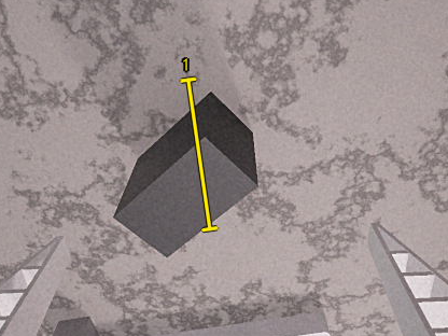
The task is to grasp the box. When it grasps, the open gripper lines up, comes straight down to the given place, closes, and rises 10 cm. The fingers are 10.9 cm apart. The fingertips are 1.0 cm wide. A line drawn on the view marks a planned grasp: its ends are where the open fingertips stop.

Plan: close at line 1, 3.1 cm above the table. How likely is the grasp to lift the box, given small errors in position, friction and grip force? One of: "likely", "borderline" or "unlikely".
likely
